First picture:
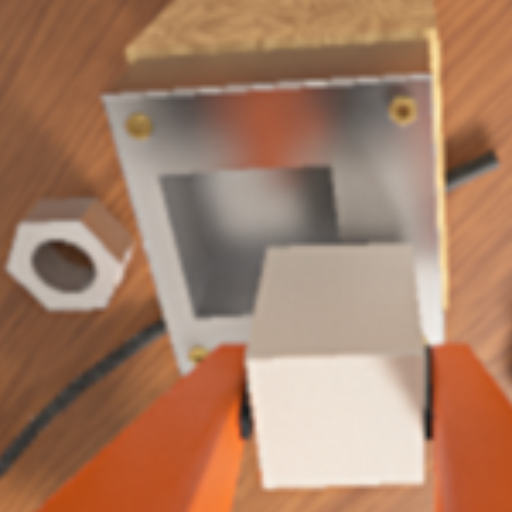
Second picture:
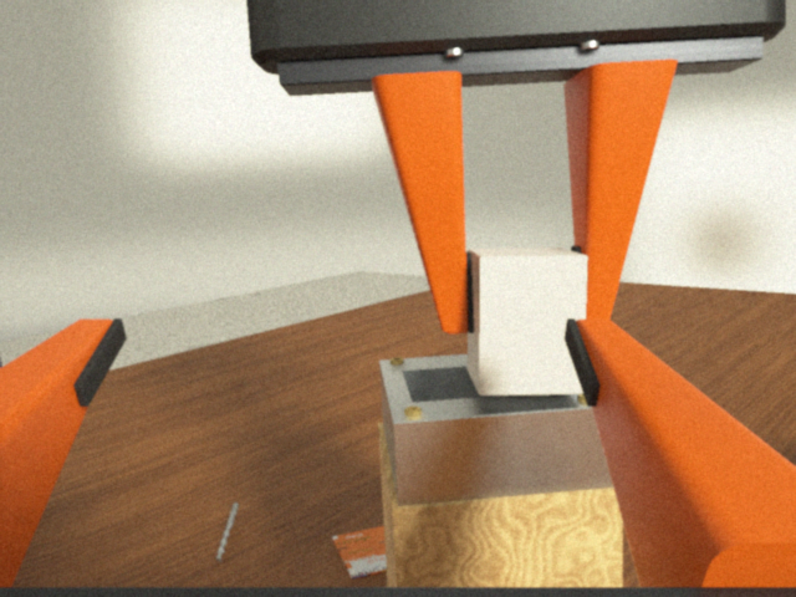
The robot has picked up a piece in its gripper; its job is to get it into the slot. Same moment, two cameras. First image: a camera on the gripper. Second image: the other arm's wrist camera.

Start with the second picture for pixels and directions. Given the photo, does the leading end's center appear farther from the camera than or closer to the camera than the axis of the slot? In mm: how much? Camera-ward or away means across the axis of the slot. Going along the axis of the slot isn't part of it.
Closer, 10 mm
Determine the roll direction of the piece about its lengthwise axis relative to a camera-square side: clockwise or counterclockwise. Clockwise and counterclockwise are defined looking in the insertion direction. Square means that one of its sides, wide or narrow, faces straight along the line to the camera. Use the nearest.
Counterclockwise
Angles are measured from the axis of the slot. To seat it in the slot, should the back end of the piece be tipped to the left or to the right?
left
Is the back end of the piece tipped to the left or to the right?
right
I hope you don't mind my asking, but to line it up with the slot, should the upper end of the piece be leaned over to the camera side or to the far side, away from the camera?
Camera side
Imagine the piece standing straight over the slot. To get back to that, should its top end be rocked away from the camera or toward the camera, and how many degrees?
Toward the camera, 2 degrees.
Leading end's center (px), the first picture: (343,305)
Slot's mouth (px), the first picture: (258,246)
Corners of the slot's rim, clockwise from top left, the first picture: (157,175), (331,164), (349,310), (194,319)
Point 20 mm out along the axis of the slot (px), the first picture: (241,303)
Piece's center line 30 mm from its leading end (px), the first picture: (340,399)
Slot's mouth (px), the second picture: (460,381)
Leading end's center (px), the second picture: (521,381)
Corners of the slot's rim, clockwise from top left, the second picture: (401,370), (501,363), (527,393), (412,402)
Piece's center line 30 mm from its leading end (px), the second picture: (523,275)
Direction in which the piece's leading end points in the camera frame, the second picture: [0.01, 0.99, 0.15]
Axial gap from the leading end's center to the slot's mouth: 3 mm
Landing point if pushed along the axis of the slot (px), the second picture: (521,390)
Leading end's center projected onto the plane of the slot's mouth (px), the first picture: (344,298)
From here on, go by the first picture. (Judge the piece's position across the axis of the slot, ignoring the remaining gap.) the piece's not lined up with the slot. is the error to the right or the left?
to the right
